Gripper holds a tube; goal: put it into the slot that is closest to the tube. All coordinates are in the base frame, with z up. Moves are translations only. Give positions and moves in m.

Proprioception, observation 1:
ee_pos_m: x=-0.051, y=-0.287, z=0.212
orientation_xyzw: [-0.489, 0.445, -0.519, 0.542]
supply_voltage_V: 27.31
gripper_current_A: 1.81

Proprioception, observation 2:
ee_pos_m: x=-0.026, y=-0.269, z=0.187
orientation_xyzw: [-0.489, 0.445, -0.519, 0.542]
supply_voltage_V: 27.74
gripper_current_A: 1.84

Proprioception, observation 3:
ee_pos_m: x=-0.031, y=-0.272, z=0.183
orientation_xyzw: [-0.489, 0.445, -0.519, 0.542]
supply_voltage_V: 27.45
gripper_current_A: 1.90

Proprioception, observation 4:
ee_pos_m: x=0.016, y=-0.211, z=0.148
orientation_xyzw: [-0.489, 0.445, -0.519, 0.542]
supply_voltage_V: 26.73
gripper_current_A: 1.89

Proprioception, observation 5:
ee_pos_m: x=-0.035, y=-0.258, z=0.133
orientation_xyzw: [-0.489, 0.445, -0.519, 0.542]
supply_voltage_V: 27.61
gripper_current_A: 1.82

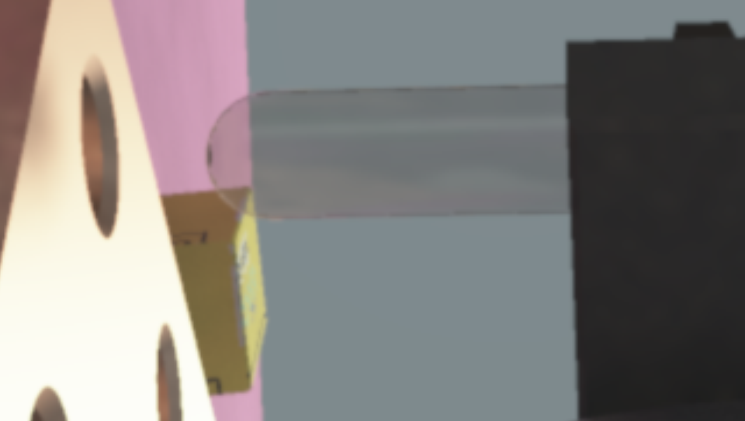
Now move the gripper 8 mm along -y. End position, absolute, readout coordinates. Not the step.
x=-0.035, y=-0.266, z=0.133

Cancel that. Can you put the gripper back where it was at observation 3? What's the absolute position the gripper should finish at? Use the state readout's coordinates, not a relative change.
x=-0.031, y=-0.272, z=0.183

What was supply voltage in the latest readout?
27.61 V

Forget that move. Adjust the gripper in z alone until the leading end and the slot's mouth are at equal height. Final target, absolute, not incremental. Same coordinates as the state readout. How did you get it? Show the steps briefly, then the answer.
Now at x=-0.035, y=-0.258, z=0.133
Move by x=0.000, y=0.000, z=-0.010
x: -0.035 + 0.000 = -0.035
y: -0.258 + 0.000 = -0.258
z: 0.133 - 0.010 = 0.123
=> x=-0.035, y=-0.258, z=0.123
